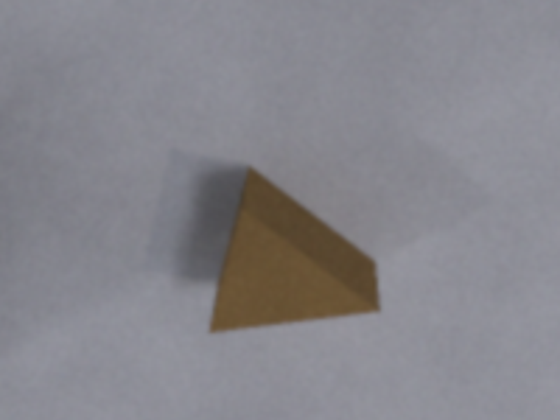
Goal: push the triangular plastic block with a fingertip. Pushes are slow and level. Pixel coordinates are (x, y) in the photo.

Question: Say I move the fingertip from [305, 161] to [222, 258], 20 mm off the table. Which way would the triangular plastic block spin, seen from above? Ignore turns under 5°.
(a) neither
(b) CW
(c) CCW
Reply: c
